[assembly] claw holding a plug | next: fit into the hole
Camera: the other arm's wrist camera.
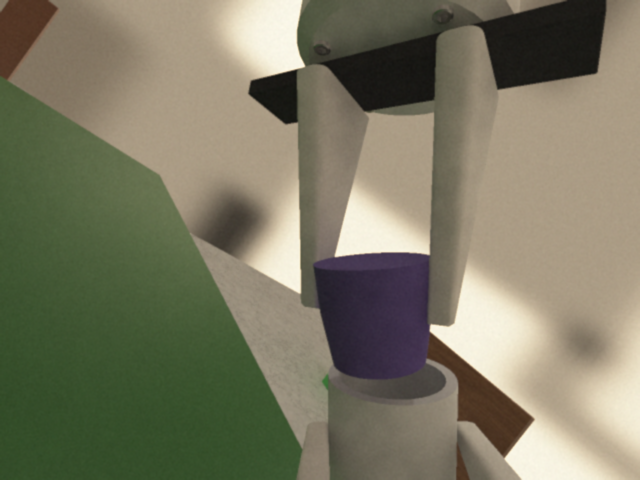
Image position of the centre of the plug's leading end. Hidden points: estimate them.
[378, 359]
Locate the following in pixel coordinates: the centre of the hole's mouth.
[391, 374]
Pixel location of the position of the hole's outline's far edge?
[390, 355]
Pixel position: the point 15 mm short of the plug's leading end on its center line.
[375, 304]
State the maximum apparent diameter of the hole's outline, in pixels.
108
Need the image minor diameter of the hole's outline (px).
43
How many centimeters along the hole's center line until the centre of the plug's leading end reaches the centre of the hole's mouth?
0.7 cm
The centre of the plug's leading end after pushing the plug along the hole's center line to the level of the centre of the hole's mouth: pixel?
[378, 383]
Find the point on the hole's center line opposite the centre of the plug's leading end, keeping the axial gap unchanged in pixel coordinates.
[391, 351]
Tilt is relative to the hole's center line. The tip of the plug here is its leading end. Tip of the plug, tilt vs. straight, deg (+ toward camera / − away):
-2°
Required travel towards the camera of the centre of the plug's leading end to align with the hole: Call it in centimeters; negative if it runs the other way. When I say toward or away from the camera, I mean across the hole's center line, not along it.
-0.6
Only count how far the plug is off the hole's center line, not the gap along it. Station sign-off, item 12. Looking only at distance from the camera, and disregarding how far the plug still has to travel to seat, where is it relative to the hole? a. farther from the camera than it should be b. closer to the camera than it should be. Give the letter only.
b
